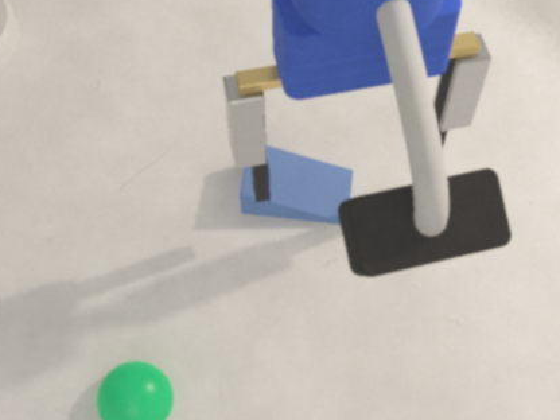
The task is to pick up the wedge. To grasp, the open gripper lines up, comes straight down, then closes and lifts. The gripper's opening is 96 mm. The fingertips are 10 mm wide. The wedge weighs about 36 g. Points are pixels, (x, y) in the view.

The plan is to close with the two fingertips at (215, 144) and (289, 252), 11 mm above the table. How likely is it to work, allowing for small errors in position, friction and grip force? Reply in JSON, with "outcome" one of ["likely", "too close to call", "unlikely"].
{"outcome": "unlikely"}
